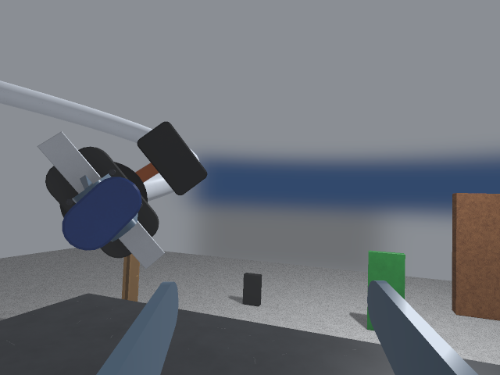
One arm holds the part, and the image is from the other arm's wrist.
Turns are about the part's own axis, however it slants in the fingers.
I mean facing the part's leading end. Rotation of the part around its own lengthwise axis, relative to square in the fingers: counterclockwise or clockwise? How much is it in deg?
counterclockwise, 7 degrees
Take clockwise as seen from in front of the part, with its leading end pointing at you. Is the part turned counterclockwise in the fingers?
yes
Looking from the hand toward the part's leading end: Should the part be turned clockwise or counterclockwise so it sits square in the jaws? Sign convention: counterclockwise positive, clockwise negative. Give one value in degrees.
7
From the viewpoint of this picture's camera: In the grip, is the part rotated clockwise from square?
no
